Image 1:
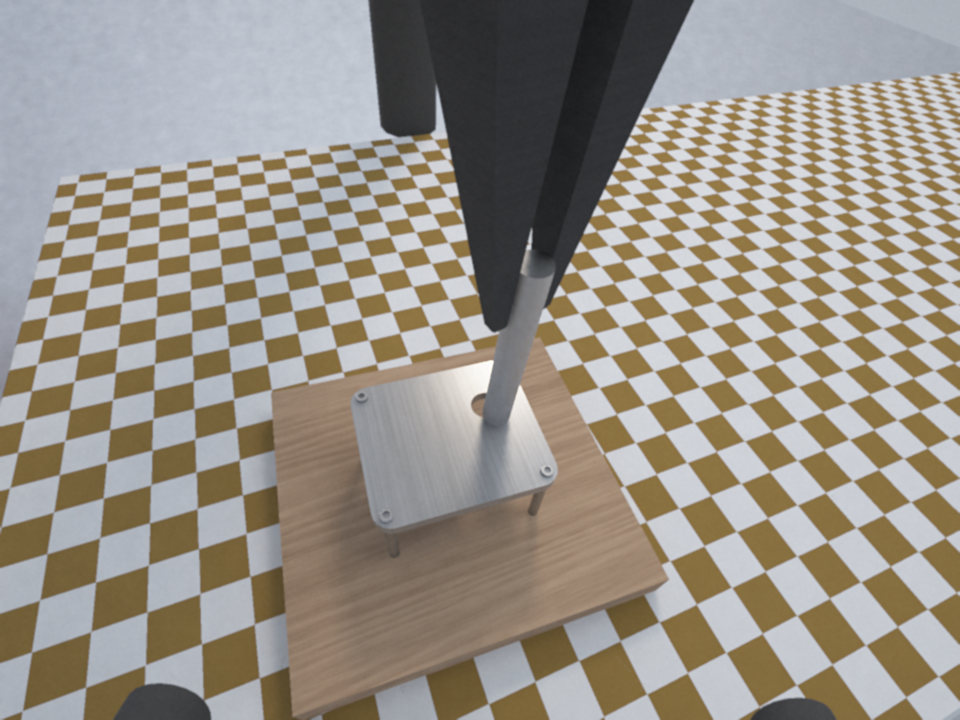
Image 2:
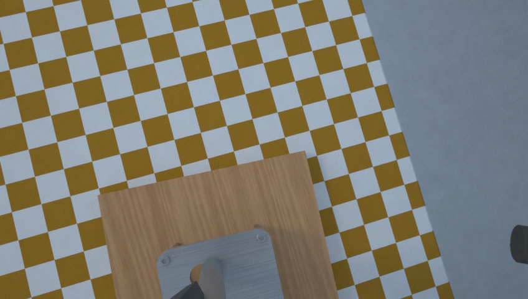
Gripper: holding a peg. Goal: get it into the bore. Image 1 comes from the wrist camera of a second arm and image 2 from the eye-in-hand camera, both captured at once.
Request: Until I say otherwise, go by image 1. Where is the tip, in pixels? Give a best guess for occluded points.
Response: (496,413)
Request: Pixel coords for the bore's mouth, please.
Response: (486,404)
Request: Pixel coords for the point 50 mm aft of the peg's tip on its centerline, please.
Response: (514,345)
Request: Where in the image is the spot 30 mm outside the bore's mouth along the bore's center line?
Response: (491,363)
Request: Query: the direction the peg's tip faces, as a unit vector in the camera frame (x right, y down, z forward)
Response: [-0.11, 0.59, 0.80]
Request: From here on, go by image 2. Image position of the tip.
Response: (212,269)
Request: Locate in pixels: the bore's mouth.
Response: (201,276)
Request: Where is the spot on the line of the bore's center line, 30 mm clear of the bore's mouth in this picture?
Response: (195,294)
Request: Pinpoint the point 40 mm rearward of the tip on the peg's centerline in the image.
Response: (211,290)
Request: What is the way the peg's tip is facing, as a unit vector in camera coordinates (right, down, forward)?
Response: [-0.15, 0.12, 0.98]
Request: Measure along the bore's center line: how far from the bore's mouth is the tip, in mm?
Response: 1.8 mm
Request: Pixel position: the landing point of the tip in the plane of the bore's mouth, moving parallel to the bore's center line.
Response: (212,269)
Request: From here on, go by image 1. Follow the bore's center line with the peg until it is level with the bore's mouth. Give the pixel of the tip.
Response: (496,415)
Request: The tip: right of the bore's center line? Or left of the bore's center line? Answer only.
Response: right
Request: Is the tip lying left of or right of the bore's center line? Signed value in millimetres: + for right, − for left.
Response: 5.2
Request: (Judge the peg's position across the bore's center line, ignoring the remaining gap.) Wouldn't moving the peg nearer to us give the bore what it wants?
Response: No
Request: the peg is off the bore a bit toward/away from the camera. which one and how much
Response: toward, 5.0 mm
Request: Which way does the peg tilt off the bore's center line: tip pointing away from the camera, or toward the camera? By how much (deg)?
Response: away, 3.3°
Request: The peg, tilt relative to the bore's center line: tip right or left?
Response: left
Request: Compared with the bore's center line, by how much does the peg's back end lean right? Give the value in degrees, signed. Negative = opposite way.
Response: 2.9
